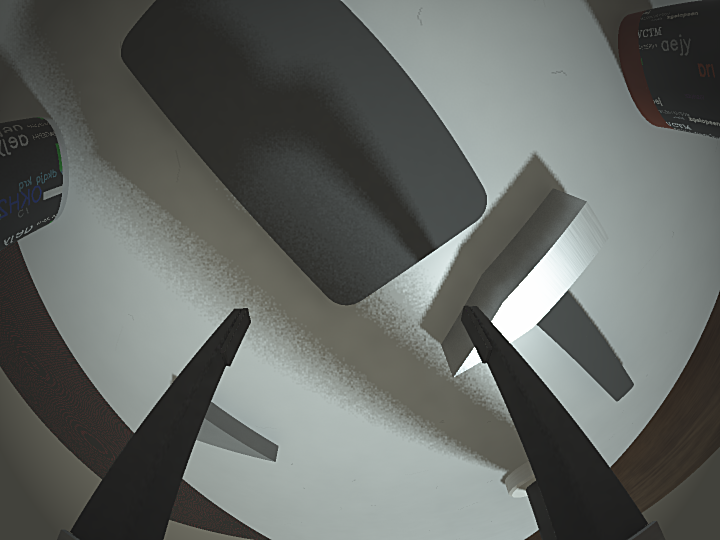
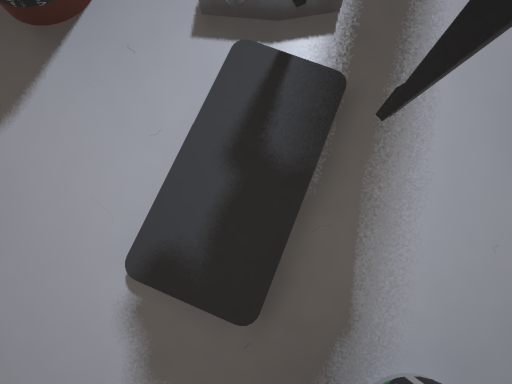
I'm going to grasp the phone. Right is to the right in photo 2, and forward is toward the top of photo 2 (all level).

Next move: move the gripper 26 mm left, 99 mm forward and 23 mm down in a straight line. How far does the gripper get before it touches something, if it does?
About 13 mm
